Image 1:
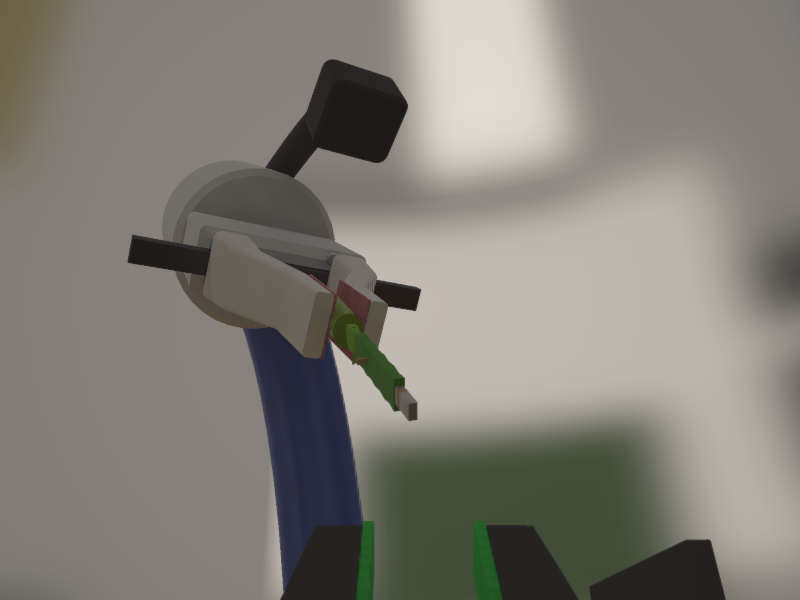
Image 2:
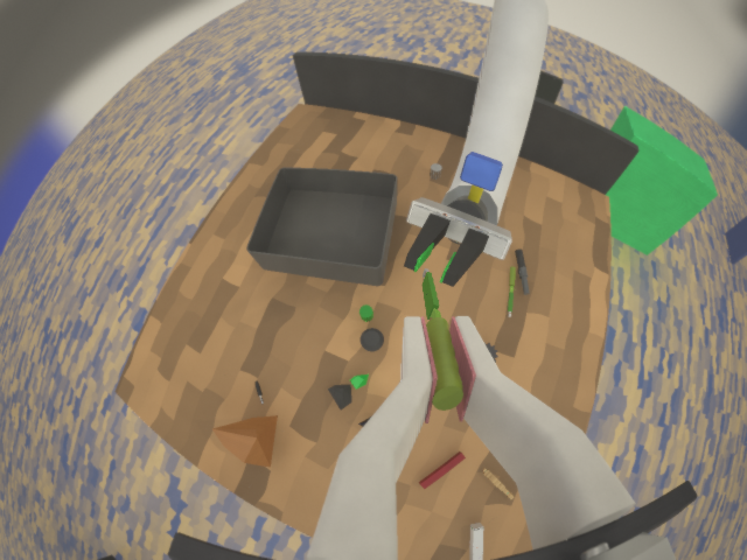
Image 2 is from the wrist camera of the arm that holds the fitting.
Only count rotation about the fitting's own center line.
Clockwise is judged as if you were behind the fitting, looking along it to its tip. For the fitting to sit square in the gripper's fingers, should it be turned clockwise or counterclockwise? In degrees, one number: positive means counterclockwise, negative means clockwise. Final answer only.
16
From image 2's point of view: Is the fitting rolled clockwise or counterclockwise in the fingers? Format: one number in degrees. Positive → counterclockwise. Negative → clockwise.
-16
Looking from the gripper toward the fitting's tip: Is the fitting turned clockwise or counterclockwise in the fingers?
clockwise
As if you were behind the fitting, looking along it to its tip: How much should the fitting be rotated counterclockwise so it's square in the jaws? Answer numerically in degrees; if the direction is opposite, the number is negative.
16
